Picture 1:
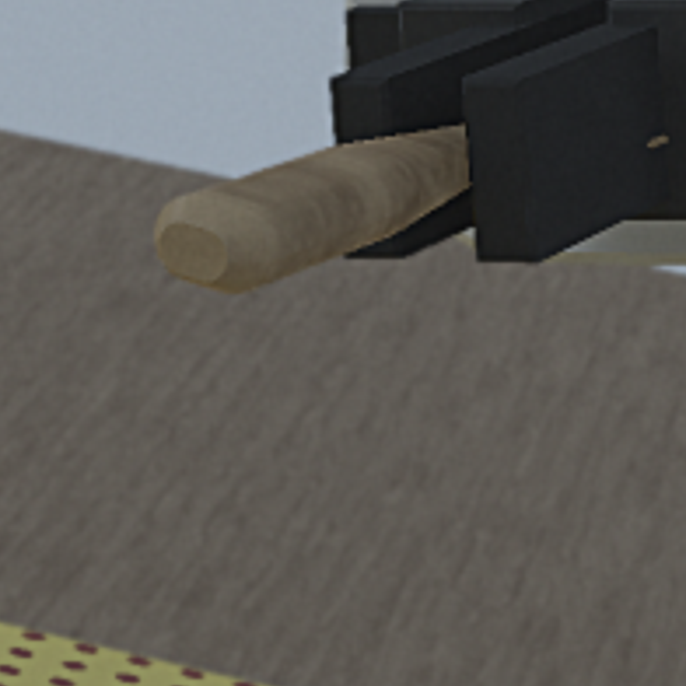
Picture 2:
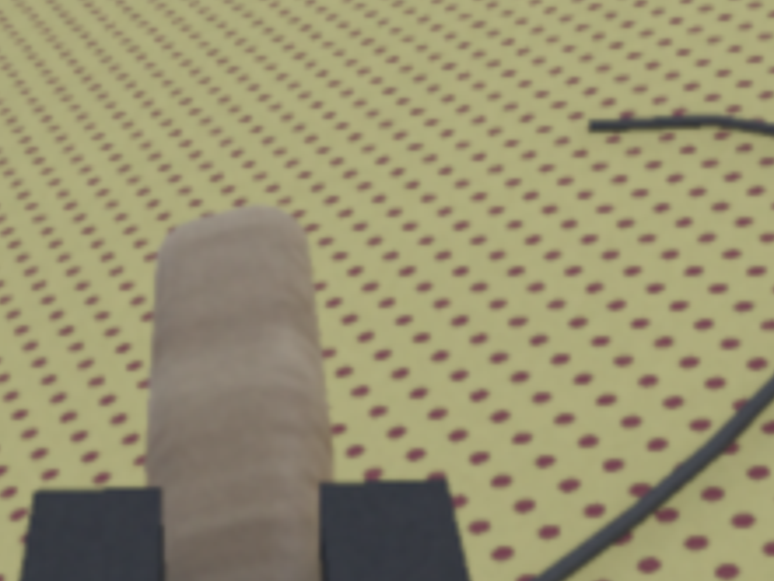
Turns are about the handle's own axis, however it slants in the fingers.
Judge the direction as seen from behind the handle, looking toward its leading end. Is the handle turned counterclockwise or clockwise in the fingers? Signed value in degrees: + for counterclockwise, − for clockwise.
14

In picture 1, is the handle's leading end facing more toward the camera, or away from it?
toward

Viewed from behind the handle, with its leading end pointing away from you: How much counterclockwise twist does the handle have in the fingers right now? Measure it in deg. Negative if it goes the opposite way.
14
